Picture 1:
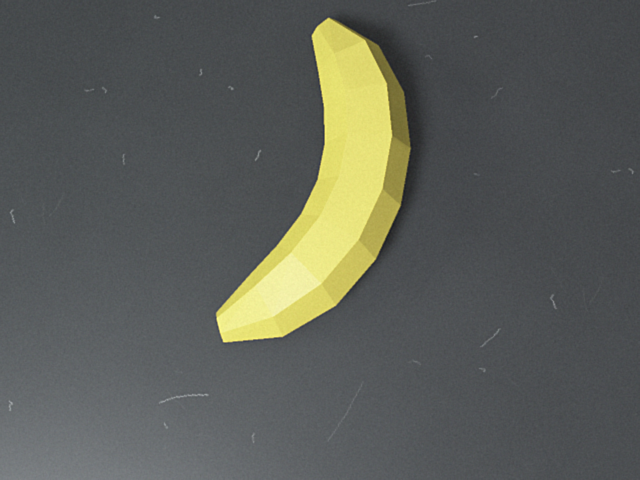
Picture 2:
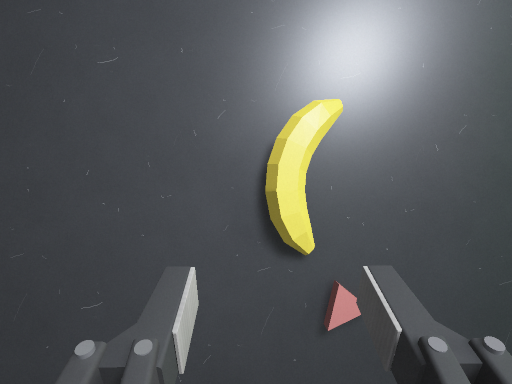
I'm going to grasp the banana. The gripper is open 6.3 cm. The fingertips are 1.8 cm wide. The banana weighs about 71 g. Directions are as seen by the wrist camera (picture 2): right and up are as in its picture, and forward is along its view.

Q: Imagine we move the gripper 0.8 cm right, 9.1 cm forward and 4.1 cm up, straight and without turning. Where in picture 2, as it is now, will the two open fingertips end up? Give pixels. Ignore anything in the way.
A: (234, 185) and (325, 185)

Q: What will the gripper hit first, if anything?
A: Nothing
